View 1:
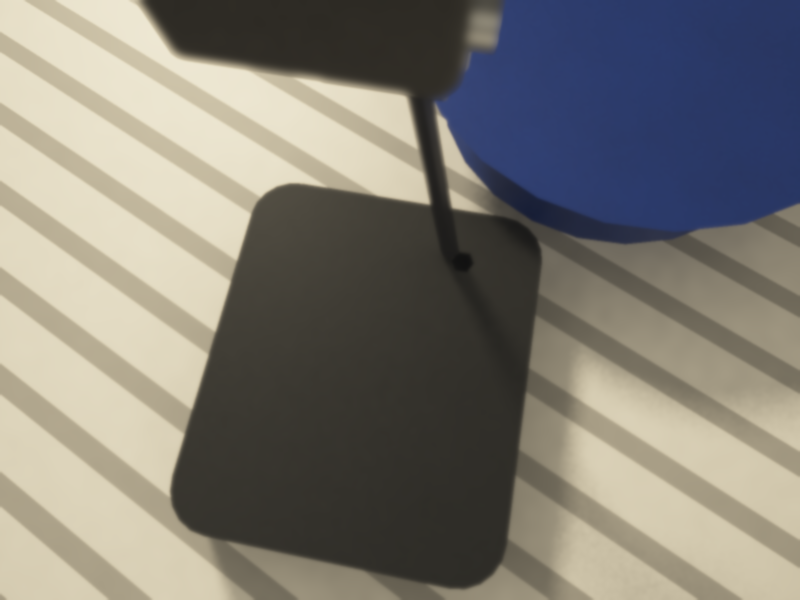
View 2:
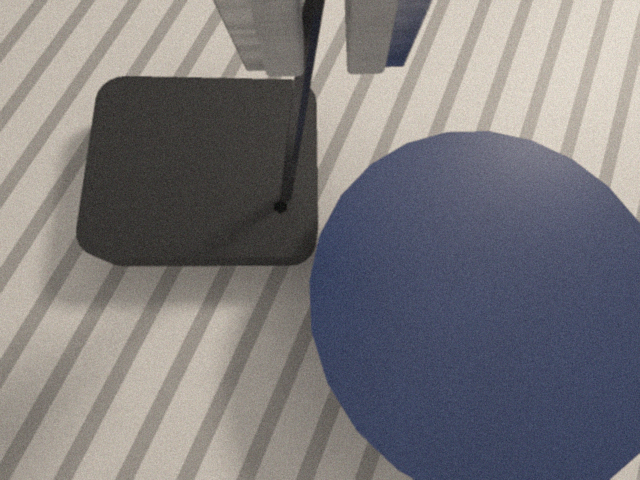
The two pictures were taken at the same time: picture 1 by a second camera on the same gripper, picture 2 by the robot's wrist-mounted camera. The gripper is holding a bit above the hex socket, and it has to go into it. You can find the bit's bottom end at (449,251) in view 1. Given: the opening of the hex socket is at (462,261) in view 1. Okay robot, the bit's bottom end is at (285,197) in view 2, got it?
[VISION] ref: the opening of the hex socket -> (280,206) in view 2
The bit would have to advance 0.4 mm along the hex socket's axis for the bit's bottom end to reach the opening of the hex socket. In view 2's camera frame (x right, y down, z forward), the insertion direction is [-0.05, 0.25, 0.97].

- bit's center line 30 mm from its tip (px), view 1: (428,141)
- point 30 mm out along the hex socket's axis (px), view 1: (482,178)
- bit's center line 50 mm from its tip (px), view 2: (308,41)
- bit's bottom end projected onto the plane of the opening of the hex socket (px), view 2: (285,197)
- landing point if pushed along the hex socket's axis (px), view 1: (449,252)
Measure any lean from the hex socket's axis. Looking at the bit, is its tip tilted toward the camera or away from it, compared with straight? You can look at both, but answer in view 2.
toward
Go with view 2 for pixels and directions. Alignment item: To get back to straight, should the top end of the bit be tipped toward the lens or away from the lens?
The top end should be tipped 10.1° toward the lens.
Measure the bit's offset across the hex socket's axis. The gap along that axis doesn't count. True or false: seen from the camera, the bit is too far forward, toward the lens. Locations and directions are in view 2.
False
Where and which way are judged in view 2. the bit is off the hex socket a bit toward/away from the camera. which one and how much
away, 2.5 mm
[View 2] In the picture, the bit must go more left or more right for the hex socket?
More left
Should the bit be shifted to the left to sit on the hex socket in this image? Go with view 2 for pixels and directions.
Yes
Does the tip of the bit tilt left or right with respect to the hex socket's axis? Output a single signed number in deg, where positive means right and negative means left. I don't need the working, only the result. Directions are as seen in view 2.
-7.5
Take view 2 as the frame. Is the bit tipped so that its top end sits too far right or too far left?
right
